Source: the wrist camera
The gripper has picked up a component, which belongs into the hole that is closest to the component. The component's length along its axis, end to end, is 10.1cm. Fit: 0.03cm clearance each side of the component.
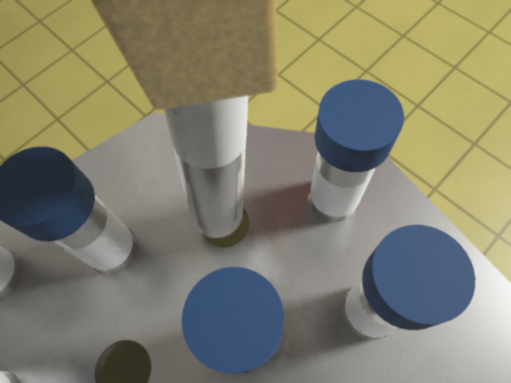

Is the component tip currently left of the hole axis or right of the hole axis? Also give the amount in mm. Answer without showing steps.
left, 2 mm
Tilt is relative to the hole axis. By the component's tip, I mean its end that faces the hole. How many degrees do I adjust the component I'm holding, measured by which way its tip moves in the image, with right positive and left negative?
5.4°
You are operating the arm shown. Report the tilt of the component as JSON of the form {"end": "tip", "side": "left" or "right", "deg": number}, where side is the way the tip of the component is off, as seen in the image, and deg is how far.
{"end": "tip", "side": "left", "deg": 5.4}
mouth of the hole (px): (224, 223)
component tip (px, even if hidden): (216, 214)
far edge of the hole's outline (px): (216, 201)
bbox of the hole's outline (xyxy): [199, 200, 249, 247]
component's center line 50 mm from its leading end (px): (209, 135)
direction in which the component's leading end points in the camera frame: [-0.05, 0.43, 0.90]
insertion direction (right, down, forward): [0.04, 0.40, 0.91]
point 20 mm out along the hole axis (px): (217, 202)
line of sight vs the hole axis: 20.7 degrees
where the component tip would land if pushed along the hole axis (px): (220, 223)
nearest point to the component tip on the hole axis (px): (221, 214)
